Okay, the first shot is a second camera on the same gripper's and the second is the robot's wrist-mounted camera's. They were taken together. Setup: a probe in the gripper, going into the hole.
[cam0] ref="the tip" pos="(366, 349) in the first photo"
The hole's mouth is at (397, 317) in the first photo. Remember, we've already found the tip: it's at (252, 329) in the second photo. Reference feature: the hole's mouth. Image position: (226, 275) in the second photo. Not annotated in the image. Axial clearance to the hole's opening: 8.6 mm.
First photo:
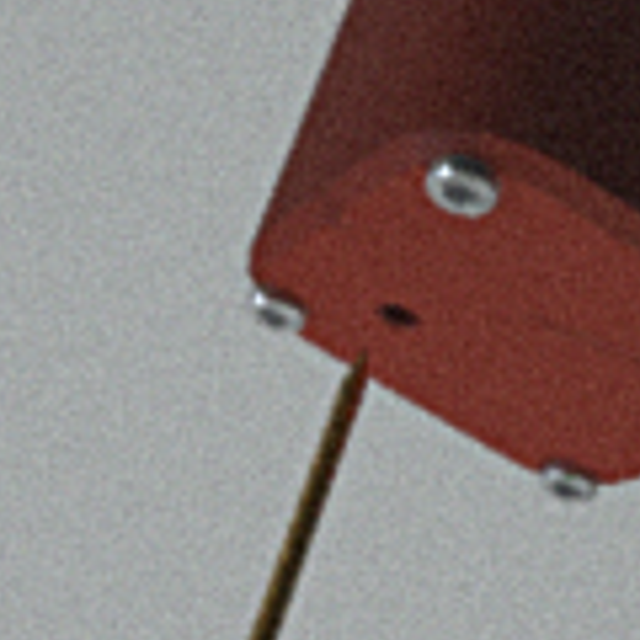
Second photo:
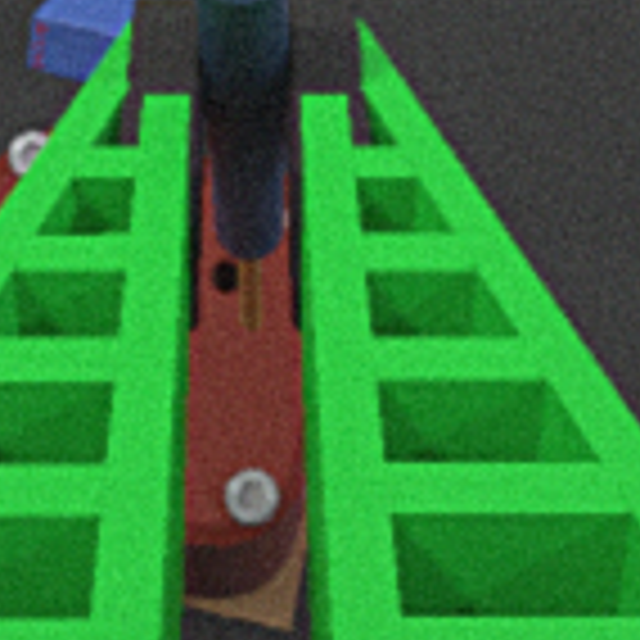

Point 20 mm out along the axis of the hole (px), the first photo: (326, 514)
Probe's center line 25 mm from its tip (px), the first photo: (269, 620)
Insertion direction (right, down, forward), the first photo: [0.33, -0.86, 0.38]
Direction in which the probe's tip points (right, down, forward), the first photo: [0.33, -0.88, 0.35]
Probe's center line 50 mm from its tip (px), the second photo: (247, 161)
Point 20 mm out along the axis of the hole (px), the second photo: (225, 221)
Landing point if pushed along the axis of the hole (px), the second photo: (252, 349)
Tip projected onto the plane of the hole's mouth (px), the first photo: (398, 263)

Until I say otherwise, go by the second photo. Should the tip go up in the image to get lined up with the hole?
Yes

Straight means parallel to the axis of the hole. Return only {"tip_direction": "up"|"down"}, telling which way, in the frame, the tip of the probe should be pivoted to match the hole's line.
{"tip_direction": "up"}

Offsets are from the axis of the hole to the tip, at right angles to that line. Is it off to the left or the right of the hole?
right
